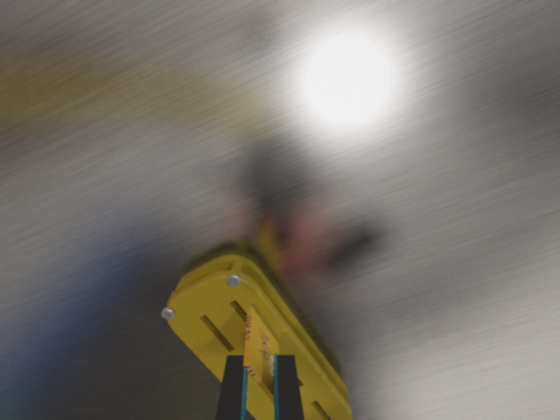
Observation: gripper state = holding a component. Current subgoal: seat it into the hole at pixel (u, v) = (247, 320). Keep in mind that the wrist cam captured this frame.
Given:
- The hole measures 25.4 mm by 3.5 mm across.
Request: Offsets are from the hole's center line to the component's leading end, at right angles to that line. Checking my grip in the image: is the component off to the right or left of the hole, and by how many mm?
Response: Right, 7.5 mm
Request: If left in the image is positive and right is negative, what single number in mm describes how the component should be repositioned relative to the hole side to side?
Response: +7.5 mm
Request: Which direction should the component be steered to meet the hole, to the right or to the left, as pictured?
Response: It should be steered to the left.
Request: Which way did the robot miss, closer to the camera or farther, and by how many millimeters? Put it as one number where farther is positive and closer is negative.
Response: -5.4 mm
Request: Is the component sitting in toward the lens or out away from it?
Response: in
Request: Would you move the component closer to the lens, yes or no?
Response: No
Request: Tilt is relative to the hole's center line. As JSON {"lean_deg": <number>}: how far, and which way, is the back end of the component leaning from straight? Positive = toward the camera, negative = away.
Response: {"lean_deg": 3}
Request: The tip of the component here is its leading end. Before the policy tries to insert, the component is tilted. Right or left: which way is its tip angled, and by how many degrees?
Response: Left, 2 degrees
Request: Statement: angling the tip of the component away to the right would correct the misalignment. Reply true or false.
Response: true
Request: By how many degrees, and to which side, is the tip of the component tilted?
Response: 2° to the left
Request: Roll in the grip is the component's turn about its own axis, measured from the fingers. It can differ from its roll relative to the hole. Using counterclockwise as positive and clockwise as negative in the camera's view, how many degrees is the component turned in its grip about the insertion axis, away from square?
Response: +30°
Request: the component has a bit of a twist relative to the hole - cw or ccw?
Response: cw
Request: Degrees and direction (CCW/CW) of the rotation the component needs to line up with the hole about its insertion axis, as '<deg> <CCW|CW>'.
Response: 2 CCW
